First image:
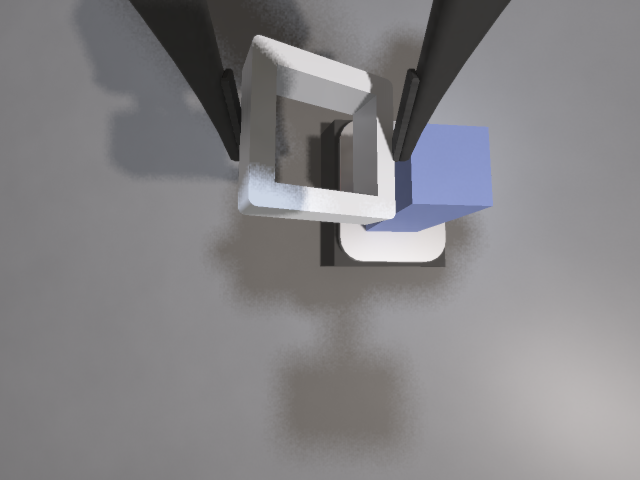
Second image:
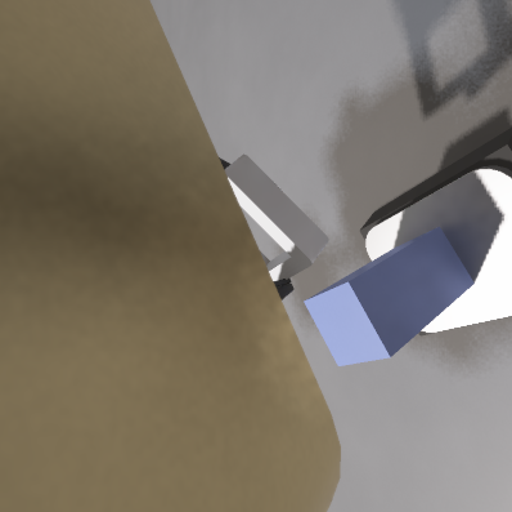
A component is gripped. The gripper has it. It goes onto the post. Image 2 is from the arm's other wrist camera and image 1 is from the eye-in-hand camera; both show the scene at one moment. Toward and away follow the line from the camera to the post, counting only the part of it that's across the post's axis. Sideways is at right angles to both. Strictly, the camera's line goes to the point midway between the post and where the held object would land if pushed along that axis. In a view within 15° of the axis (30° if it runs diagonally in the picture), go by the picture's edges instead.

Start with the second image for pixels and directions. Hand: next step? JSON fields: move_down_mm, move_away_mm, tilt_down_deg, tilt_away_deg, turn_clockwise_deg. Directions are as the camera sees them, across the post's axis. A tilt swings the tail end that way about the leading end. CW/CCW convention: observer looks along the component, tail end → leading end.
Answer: {"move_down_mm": 39.5, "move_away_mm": -1.6, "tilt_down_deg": -21, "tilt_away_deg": -1, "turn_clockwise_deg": 0}
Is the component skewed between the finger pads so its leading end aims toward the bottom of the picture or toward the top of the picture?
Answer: up
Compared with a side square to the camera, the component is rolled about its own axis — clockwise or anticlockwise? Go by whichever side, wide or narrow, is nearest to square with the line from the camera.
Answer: clockwise
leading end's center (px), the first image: (310, 151)
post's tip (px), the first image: (451, 164)
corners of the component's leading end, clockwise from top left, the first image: (242, 64), (368, 102), (369, 225), (237, 214)
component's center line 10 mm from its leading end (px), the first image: (330, 134)
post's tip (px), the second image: (343, 326)
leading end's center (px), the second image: (261, 221)
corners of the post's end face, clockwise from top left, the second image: (303, 301), (348, 281), (390, 357), (338, 366)
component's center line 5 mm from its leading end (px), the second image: (251, 230)
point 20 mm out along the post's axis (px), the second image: (295, 360)
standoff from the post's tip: 7 mm
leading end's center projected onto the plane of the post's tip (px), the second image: (278, 214)
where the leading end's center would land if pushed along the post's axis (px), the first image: (309, 162)
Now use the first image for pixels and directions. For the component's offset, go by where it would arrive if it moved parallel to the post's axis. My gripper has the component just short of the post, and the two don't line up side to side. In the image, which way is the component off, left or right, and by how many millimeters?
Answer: Left, 40 mm
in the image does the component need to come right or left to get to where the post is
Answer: right
